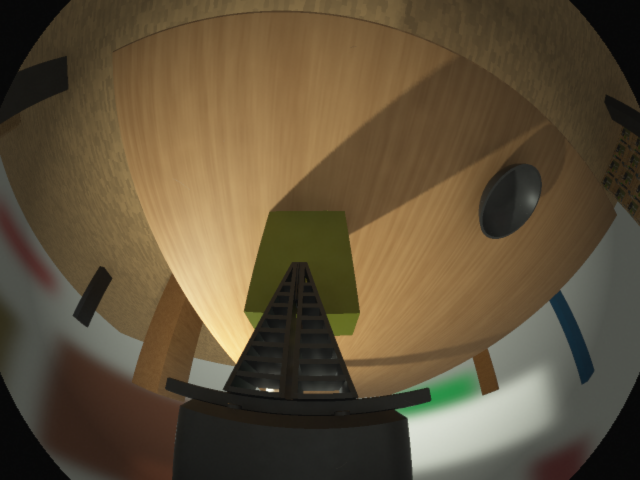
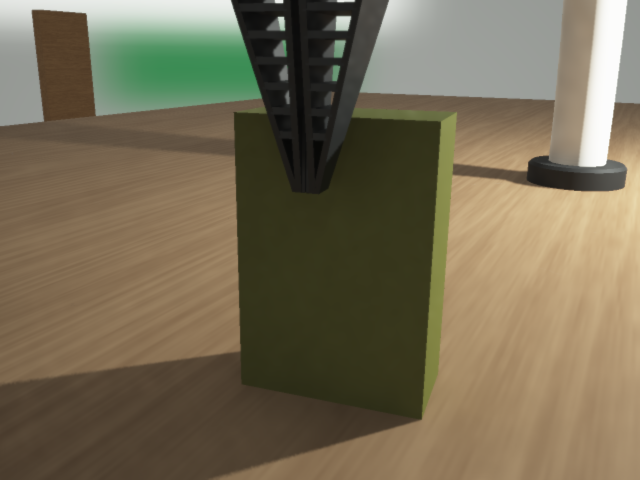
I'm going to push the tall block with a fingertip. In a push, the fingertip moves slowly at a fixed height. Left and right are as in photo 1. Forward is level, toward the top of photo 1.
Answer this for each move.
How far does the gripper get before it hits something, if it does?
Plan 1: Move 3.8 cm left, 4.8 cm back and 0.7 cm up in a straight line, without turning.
About 1.5 cm
